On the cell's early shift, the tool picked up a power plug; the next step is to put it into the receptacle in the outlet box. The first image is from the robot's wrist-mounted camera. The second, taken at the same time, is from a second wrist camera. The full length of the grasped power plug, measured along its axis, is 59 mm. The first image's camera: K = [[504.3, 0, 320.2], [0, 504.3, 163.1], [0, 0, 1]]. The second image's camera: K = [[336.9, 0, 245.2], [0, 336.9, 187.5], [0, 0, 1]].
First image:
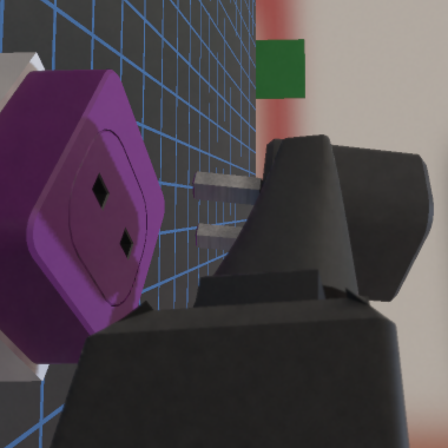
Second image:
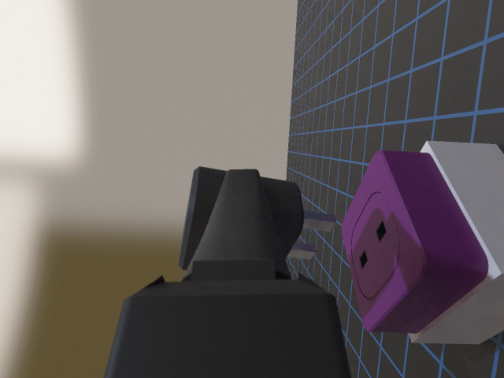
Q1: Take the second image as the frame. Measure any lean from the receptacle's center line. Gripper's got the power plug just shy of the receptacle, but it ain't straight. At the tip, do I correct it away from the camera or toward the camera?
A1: Toward
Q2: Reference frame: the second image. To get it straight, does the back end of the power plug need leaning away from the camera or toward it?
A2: Away from the camera
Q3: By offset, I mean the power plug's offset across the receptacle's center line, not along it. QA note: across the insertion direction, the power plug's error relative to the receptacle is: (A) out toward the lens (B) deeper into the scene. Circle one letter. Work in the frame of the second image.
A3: B
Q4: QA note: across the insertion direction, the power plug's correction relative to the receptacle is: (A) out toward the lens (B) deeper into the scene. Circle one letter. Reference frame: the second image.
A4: A
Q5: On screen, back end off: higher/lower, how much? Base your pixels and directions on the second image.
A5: Higher, 5°
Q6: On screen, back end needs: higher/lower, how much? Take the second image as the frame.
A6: Lower, 5°
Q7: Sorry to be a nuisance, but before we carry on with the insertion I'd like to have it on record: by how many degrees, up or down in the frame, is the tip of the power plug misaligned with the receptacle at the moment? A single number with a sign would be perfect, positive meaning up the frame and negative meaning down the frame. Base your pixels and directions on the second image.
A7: -5°
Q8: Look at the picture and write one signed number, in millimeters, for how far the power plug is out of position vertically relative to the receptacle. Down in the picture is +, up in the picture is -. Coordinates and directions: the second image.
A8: -2.4 mm
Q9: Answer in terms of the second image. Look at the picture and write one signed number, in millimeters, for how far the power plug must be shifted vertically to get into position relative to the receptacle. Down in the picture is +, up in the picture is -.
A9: +2.4 mm
